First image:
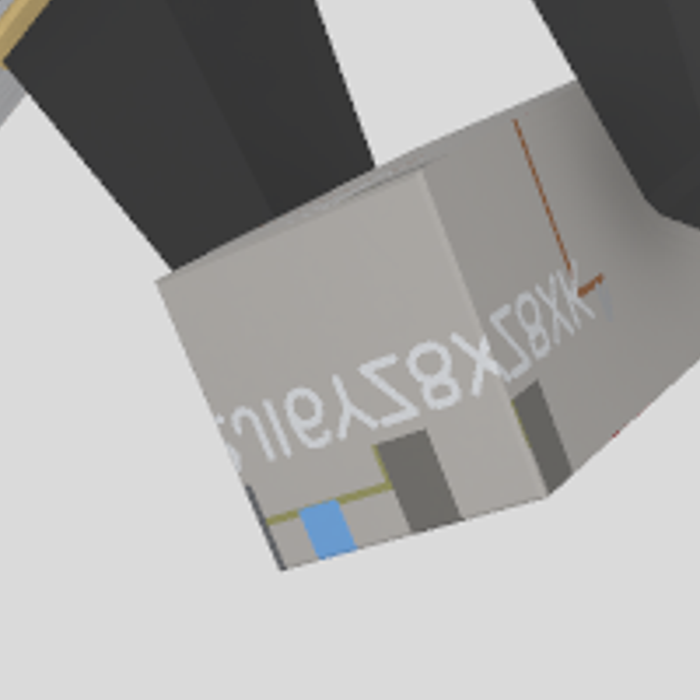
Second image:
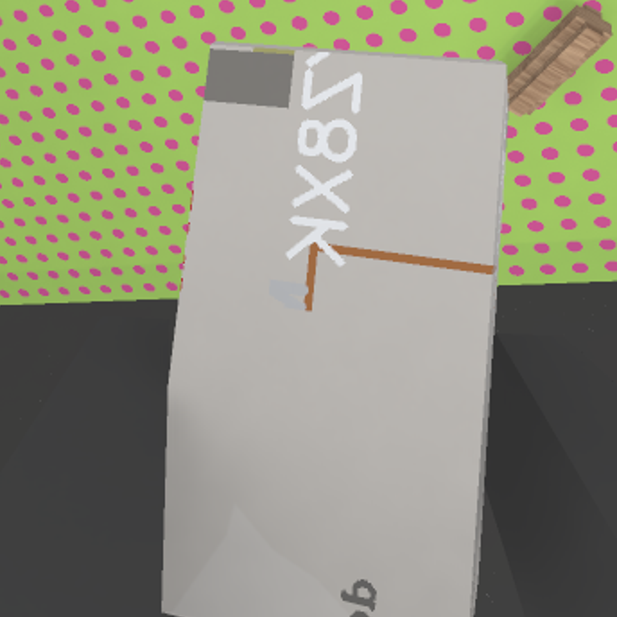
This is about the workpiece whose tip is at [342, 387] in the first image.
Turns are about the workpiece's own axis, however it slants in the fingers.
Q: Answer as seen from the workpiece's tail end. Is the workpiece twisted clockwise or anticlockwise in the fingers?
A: Anticlockwise
